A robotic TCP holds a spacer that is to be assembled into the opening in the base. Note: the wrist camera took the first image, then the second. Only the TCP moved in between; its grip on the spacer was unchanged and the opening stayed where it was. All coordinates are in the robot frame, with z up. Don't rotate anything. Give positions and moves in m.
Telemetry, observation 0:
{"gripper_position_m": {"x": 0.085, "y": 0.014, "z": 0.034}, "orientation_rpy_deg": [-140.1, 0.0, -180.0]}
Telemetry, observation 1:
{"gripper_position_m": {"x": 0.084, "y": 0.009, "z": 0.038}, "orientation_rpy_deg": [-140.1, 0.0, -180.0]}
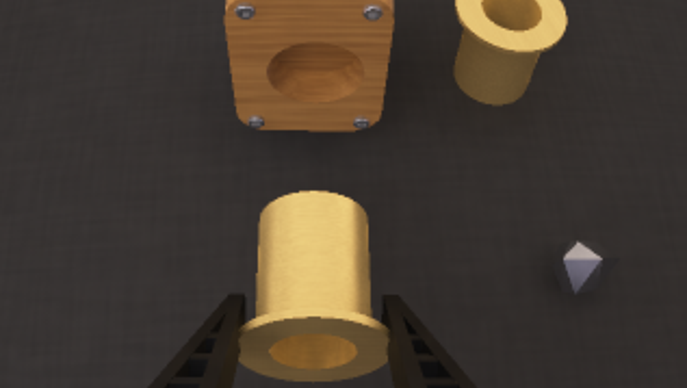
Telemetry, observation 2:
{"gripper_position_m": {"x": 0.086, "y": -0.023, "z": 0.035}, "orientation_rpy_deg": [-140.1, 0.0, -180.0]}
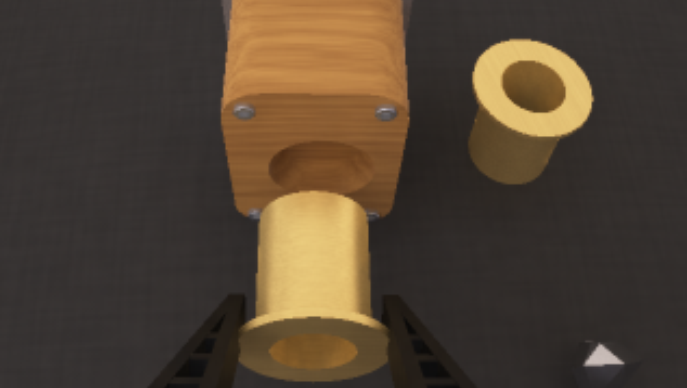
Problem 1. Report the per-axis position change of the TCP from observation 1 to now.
{"x": 0.002, "y": -0.032, "z": -0.003}
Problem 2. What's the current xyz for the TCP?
{"x": 0.086, "y": -0.023, "z": 0.035}
